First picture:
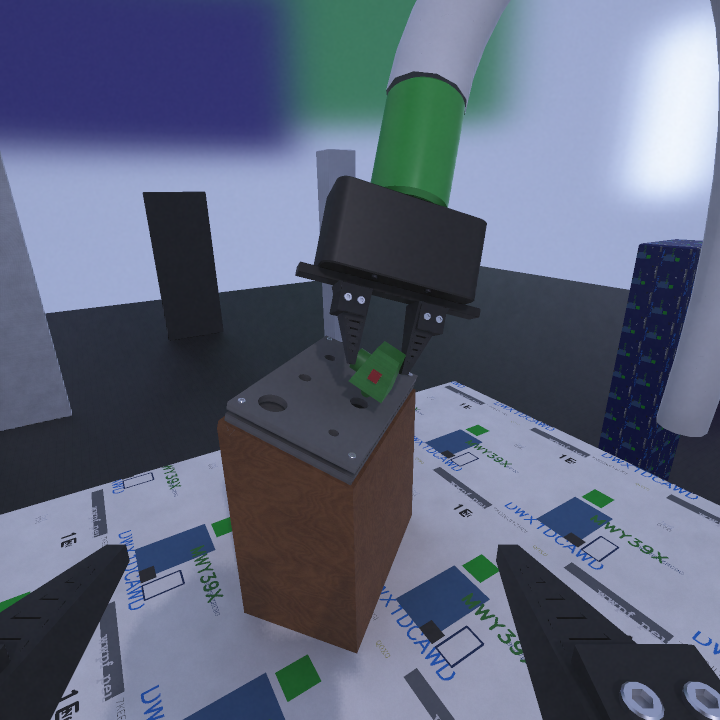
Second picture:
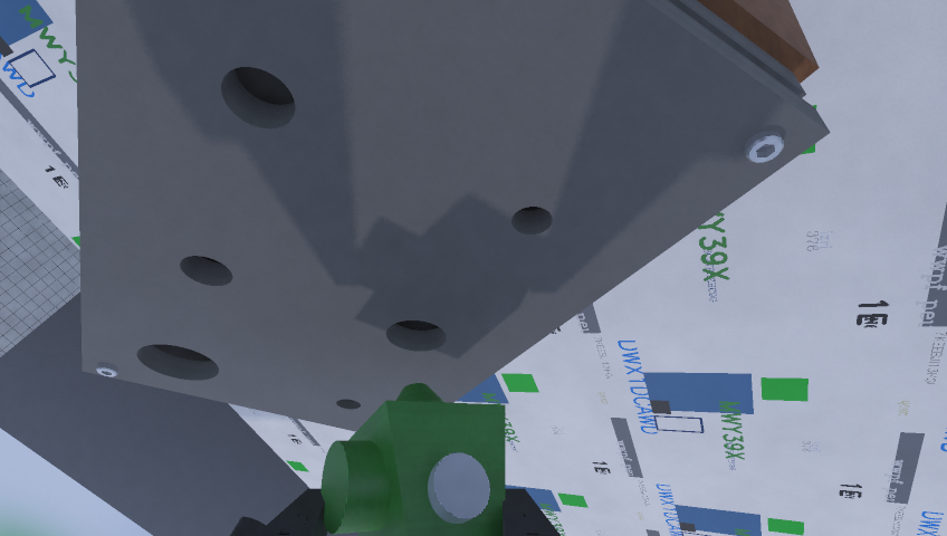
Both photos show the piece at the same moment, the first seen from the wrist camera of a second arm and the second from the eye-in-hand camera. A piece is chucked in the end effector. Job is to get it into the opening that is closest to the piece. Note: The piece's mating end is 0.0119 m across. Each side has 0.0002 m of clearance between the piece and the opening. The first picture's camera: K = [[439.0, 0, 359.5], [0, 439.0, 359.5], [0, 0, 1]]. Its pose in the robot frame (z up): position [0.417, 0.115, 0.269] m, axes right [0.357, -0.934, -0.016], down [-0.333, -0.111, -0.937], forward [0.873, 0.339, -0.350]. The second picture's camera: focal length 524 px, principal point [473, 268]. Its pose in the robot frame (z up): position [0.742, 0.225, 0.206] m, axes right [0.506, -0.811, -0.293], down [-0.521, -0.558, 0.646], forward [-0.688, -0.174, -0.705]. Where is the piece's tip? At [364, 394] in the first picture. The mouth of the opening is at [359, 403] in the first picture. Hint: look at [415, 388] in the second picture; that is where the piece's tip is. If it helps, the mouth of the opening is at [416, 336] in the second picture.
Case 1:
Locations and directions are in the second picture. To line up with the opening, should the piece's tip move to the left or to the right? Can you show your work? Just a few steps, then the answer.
Leading end at [415, 388], opening at [416, 336]
Gap along the axis ≈ 9.4 mm
Pushed straight in, it lands at [419, 346]
Its miss has a component of 4.2 px to the right
Scale that way ≈ 4.86 px/mm
Offset = 4.2 / 4.86 = 0.9 mm
Final answer: left

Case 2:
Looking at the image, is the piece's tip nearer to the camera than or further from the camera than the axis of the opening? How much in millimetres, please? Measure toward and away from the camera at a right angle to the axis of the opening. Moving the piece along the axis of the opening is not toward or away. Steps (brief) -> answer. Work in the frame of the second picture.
The second picture: leading end at [415, 388], opening at [416, 336]
The first picture: leading end at [364, 394], opening at [359, 403]
Let g be the gap along the axis, d the offset away from the second picture's camera, and s the offset to the right in the second picture
s ≈ 0.9 mm
In the second picture it looks 10.2 mm out along the axis: 0.86 g + 0.5 d = 10.2
In the first picture it looks 6.0 mm out along the axis: 0.85 g - 0.51 d + 0.1 s = 6.0
Solving: g = 9.4 mm, d = 4.2 mm
Final answer: further, 4.2 mm

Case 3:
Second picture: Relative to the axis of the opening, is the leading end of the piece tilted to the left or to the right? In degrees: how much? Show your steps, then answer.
Leading end at [415, 388]
20 mm back along its center line: [427, 494]
If it were straight, that would be at [404, 494]
The difference has a component of 23.4 px to the right
At about 5.69 px/mm, that's 23.4 / 5.69 = 4.1 mm
Its rear end leans asin(4.1 / 20) = 12° that way, so its leading end points to the left
Final answer: left, 12 deg
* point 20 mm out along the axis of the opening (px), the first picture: [367, 377]
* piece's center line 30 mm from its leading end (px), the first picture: [388, 357]
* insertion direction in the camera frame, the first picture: [-0.27, 0.86, 0.44]
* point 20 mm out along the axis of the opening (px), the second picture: [405, 432]
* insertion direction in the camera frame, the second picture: [0.03, -0.79, 0.62]
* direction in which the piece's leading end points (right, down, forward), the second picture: [-0.17, -0.81, 0.56]
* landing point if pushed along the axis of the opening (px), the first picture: [360, 406]
